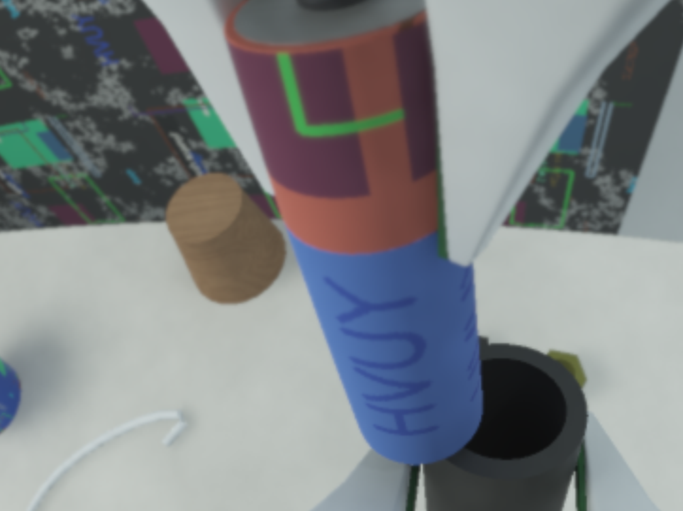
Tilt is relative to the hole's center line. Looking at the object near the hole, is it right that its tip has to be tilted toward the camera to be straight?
Yes
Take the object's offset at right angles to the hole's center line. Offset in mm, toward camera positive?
1.9 mm
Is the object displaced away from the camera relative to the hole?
No
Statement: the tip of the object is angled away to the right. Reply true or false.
true
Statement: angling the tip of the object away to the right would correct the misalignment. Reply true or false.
false
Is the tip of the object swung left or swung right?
It's swung right.
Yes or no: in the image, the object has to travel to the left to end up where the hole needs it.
No
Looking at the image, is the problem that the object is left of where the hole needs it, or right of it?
It's left of it.
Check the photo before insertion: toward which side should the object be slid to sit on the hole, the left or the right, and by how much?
The right, 14.1 mm
